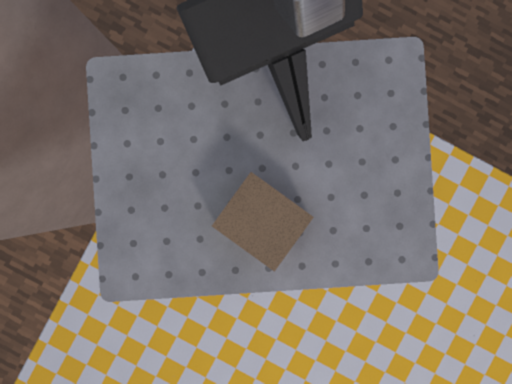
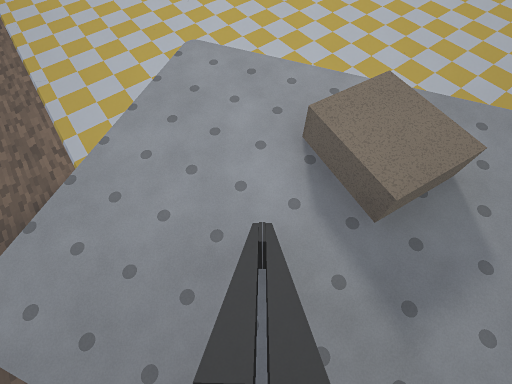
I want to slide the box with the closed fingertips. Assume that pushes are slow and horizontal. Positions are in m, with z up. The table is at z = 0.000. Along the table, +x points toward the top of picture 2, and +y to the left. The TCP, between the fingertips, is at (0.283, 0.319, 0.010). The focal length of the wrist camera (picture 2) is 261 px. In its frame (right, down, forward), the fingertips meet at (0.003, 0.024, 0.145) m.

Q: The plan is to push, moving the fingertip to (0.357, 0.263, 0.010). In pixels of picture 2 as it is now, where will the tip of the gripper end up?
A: (342, 132)

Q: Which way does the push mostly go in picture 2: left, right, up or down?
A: up

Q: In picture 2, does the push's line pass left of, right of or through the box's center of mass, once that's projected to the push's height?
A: Left of it

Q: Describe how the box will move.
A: It slides, and turns clockwise by about 25° (seen from above).

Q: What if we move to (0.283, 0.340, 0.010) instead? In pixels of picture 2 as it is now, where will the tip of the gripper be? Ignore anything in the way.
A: (226, 234)
